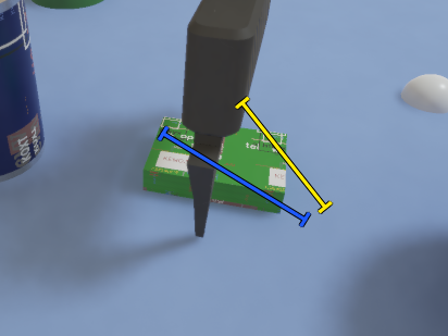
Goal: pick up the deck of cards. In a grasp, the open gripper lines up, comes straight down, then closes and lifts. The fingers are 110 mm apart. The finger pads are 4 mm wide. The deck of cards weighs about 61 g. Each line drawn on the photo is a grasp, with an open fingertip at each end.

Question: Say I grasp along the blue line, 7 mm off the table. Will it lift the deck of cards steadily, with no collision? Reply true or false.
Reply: false
